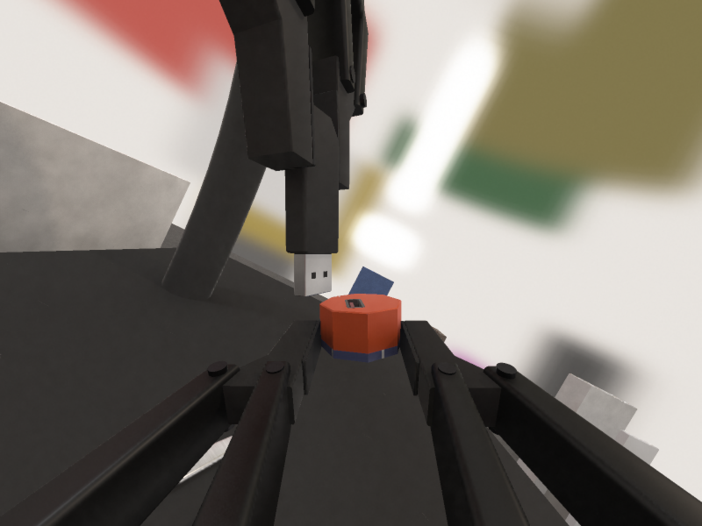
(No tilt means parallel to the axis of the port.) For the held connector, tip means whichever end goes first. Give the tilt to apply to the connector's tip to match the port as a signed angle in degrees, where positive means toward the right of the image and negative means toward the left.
+2°
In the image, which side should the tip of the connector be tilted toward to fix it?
Right
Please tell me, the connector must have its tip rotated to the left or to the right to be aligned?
To the right.
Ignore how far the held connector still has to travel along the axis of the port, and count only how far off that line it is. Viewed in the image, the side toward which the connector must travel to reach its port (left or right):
Right
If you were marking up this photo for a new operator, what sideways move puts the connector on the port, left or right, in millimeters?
Right, 13.6 mm
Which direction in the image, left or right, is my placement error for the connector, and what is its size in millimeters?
Left, 13.6 mm
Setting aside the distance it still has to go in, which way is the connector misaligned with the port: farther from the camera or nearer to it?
Nearer
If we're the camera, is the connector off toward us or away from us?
toward us
